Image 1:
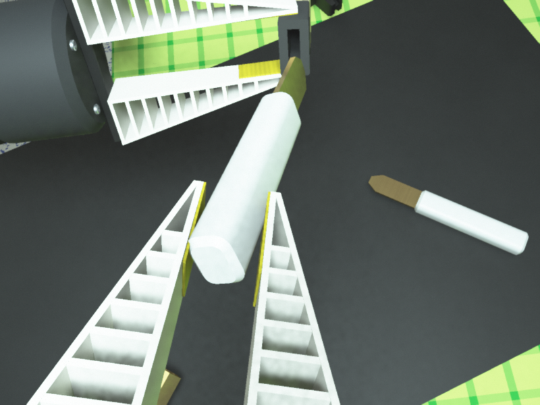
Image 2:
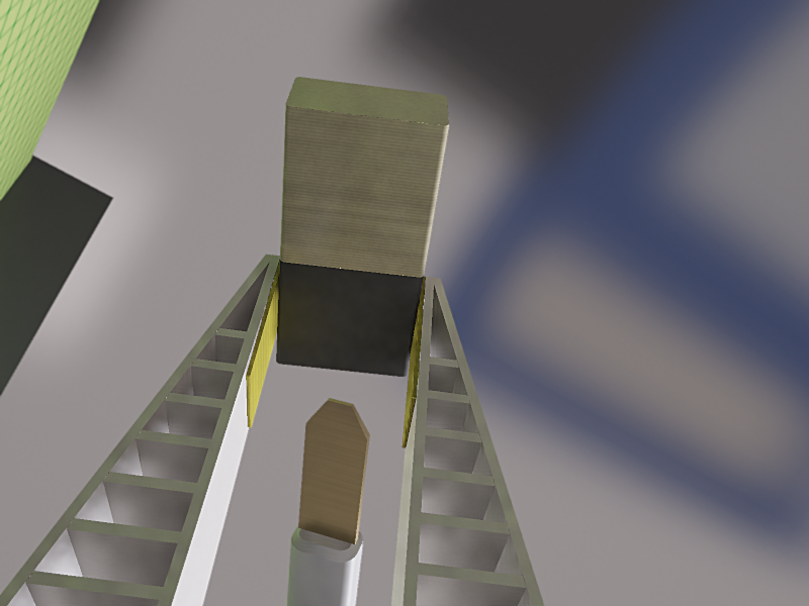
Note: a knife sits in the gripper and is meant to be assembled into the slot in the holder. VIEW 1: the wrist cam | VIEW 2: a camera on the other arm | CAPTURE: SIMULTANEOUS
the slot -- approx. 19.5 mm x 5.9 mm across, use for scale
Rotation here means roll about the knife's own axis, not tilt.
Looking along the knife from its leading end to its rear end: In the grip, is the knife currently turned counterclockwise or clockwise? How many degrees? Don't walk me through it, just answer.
27 degrees clockwise

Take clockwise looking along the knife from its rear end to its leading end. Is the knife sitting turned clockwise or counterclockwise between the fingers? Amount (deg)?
27 degrees counterclockwise
